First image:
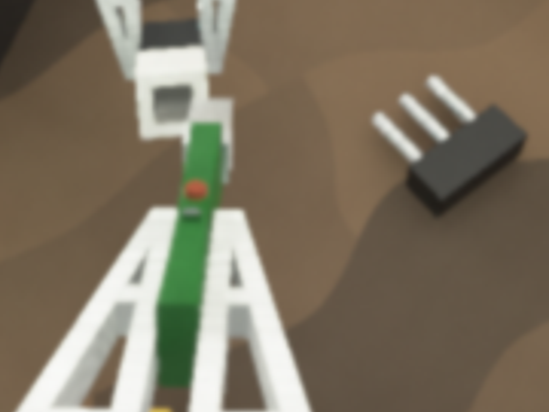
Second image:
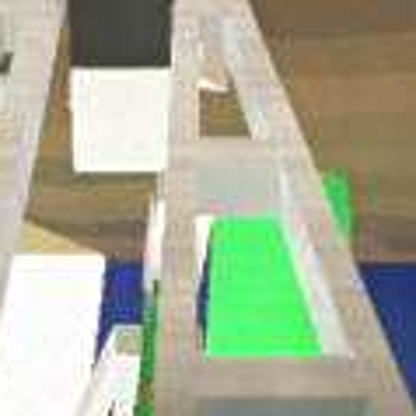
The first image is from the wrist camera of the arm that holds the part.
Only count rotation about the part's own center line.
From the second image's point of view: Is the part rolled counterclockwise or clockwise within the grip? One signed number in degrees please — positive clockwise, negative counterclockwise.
0
